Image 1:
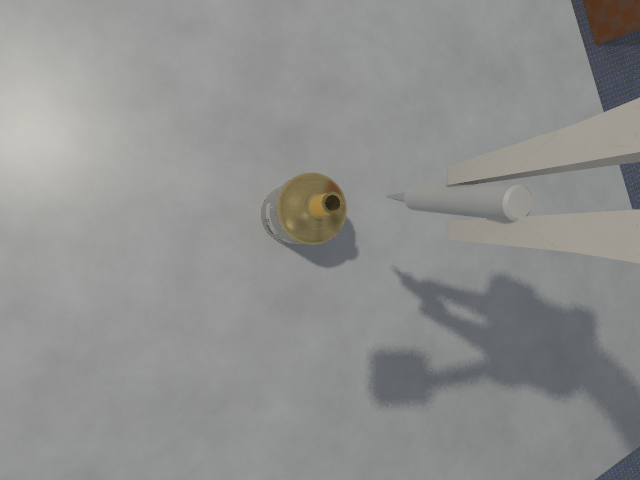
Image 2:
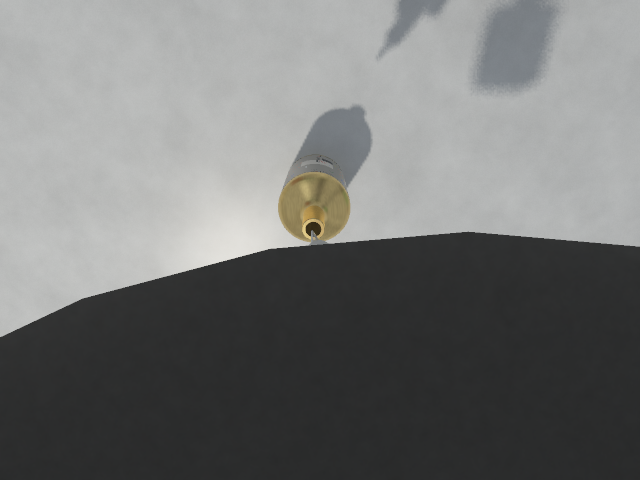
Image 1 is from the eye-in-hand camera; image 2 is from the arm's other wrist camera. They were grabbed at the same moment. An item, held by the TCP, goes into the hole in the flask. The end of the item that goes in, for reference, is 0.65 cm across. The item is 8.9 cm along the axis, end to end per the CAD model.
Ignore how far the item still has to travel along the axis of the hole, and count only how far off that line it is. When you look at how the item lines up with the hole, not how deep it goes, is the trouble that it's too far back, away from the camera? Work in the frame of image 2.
No
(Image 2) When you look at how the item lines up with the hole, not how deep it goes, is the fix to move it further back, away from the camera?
Yes
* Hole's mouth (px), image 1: (332, 203)
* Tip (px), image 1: (387, 196)
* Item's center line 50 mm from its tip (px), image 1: (445, 199)
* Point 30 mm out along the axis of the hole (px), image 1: (350, 198)
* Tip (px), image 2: (312, 231)
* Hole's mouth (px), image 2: (313, 229)
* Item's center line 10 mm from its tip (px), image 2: (314, 238)
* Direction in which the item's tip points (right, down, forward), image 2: [-0.12, -0.34, 0.93]
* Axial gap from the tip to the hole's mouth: 45 mm
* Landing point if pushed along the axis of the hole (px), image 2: (313, 206)
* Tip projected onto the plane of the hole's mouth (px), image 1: (355, 203)
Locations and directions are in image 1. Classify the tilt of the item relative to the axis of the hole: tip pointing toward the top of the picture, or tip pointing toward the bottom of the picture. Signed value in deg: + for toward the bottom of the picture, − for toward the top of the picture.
-7
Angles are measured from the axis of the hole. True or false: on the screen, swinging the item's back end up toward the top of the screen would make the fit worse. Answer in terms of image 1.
False
